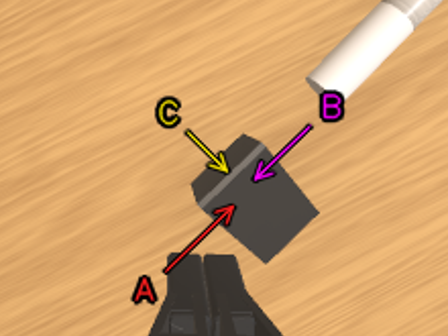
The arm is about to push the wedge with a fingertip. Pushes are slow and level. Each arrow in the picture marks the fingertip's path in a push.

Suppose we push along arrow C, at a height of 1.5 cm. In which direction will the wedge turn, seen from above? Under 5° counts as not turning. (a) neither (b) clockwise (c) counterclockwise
a
